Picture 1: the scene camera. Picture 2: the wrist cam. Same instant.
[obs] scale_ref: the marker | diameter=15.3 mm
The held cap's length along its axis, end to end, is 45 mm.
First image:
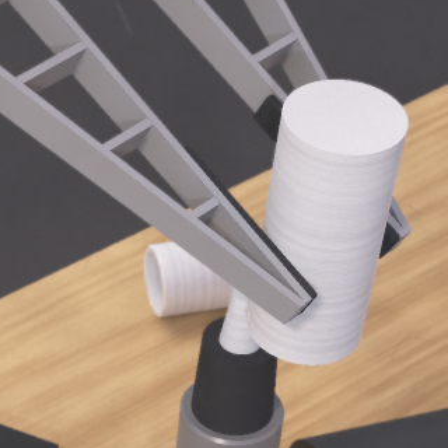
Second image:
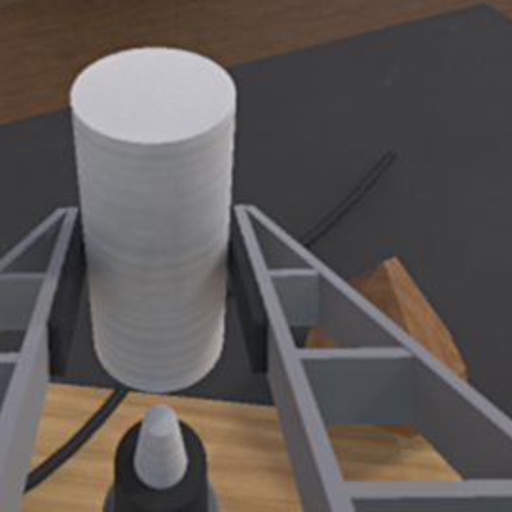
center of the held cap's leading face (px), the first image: [303, 327]
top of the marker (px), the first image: [246, 293]
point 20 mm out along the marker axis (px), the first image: [256, 204]
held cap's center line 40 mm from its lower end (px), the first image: [339, 143]
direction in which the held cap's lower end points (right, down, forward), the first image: [0.00, 0.71, 0.70]
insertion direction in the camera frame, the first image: [0.03, 0.73, 0.69]
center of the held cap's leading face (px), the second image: [158, 334]
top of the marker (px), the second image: [160, 419]
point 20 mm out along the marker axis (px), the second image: [158, 331]
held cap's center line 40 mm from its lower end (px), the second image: [153, 126]
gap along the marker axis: 0.0005 m
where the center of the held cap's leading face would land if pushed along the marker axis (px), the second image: [158, 336]
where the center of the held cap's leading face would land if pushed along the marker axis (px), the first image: [303, 329]

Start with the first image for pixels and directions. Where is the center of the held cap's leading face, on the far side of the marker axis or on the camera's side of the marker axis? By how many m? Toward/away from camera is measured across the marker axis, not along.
camera's side, 0.0077 m

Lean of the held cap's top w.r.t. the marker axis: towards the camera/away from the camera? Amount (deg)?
towards, 1°

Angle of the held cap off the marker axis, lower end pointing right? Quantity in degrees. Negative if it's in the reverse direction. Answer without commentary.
-2

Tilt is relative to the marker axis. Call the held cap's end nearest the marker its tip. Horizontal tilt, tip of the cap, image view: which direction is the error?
Left
